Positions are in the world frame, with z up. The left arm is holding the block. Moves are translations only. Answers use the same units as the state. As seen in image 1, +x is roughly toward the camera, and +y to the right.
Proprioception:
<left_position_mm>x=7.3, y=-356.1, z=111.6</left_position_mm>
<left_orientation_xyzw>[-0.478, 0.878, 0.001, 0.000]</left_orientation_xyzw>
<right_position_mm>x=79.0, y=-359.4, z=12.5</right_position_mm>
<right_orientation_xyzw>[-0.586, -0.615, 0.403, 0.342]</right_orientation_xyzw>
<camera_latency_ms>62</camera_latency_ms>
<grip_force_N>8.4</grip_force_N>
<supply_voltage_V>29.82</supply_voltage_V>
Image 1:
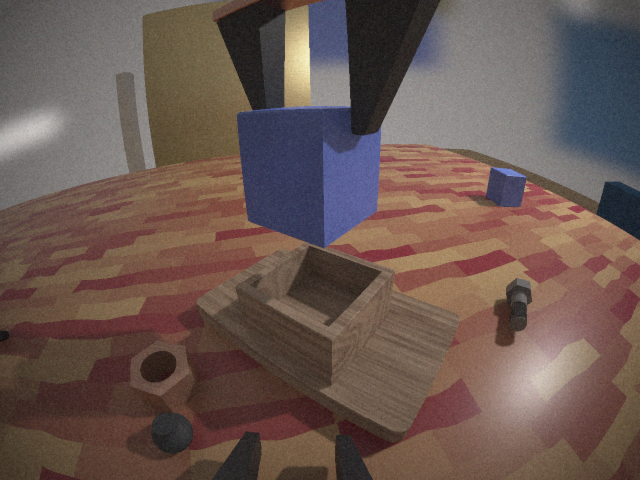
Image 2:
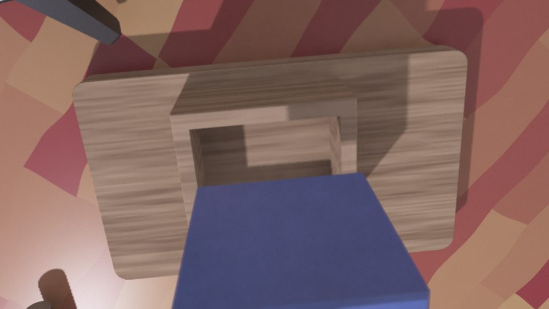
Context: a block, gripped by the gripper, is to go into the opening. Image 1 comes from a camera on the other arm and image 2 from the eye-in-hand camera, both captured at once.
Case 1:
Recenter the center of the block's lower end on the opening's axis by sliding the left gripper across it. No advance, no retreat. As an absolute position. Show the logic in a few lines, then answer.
Now at x=7.3, y=-356.1, z=111.6
Move by x=2.4, y=0.8, z=0.0
x: 7.3 + 2.4 = 9.7
y: -356.1 + 0.8 = -355.3
z: 111.6 + 0.0 = 111.6
Answer: x=9.7, y=-355.3, z=111.6

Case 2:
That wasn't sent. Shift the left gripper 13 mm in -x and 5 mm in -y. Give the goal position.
x=-5.7, y=-361.1, z=111.6
